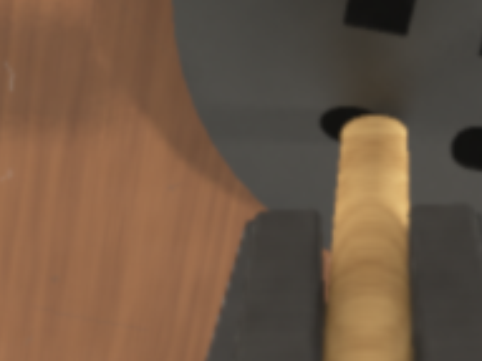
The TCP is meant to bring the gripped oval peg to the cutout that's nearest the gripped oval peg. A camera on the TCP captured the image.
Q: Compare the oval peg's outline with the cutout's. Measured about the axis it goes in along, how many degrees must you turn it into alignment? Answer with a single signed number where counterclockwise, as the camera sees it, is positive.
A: -14 degrees
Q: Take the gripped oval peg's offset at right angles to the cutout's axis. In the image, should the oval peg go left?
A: Yes
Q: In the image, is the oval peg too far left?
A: No
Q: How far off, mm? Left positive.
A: -3.3 mm
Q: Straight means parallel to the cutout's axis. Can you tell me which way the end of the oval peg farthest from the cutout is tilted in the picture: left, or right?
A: Left
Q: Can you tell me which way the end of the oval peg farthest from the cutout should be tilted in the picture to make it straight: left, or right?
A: Right
